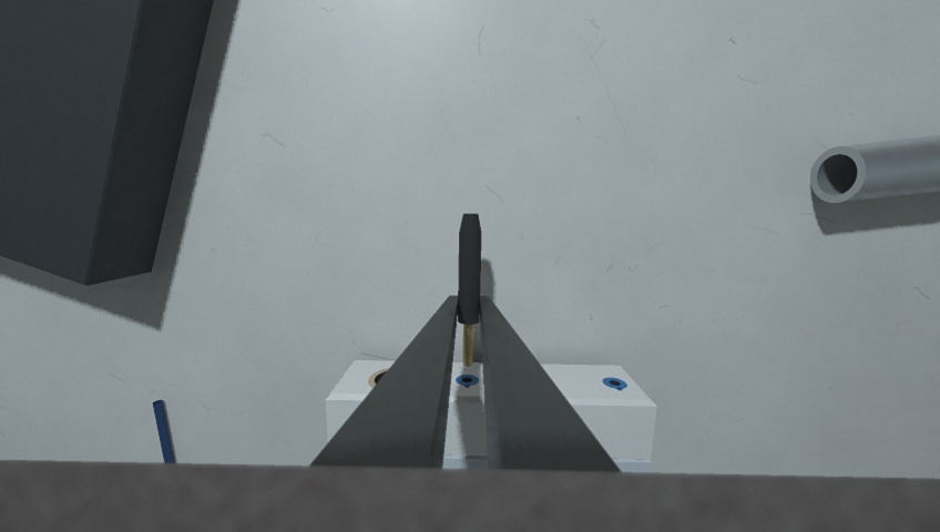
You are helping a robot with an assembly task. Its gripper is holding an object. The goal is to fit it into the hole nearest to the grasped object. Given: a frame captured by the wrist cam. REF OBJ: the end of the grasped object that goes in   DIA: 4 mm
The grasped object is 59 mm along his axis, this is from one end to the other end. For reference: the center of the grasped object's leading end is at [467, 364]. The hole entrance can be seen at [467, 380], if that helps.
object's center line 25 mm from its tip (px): [468, 303]
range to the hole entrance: 15.0 cm
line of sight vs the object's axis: 64 deg
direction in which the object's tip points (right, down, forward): [-0.02, 0.98, 0.18]
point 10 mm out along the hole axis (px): [467, 356]
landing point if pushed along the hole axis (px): [467, 381]
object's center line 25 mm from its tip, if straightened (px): [468, 303]

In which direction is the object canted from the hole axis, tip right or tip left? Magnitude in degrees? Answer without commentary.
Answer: 0 deg

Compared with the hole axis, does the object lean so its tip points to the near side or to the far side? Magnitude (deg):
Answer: 0 deg
